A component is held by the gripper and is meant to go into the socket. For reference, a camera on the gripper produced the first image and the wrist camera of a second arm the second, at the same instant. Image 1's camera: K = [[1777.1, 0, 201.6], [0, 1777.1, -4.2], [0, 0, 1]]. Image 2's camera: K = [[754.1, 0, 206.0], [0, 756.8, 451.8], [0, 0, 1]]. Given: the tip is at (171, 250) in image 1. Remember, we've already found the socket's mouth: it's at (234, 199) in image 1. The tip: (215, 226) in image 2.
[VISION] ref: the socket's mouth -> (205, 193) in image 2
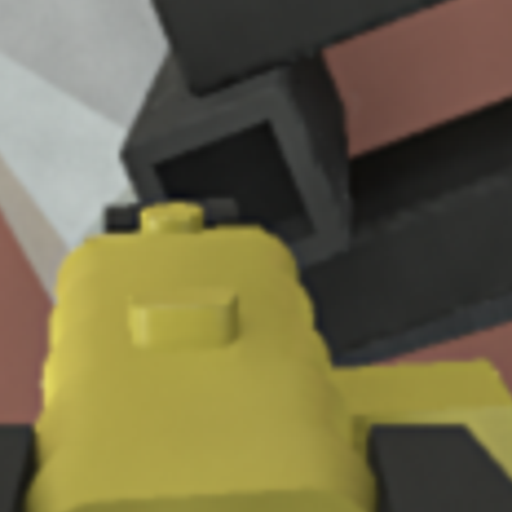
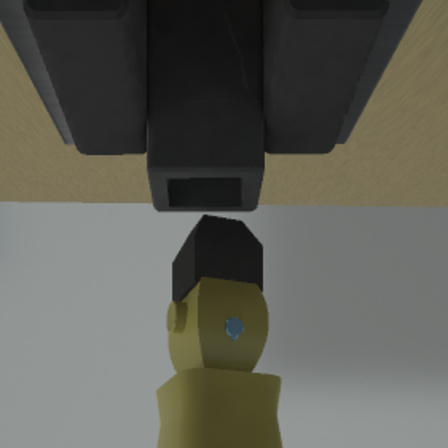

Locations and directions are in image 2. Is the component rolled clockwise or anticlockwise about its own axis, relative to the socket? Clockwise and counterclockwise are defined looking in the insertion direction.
clockwise
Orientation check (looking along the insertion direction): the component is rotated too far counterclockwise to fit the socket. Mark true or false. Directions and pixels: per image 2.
False
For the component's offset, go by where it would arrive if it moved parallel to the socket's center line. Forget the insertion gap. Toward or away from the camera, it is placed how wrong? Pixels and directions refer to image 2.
Too far away from the camera
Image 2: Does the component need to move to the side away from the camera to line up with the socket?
No
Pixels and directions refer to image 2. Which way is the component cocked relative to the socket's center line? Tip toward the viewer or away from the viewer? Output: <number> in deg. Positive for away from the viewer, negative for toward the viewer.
7.2
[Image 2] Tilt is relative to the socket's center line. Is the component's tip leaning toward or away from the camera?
It's leaning away from the camera.
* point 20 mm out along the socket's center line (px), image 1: (217, 286)
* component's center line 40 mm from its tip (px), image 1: (191, 450)
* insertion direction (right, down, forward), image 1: [0.07, -0.16, 0.98]
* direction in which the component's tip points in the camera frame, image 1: [-0.04, -0.11, 0.99]
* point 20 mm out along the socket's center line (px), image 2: (206, 353)
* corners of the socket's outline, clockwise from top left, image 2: (165, 178), (245, 177), (241, 207), (169, 207)
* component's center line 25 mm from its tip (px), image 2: (217, 412)
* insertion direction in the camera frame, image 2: [-0.01, -1.00, 0.04]
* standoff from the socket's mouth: 2.3 mm
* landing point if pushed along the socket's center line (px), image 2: (215, 209)
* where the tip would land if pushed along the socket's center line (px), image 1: (173, 241)
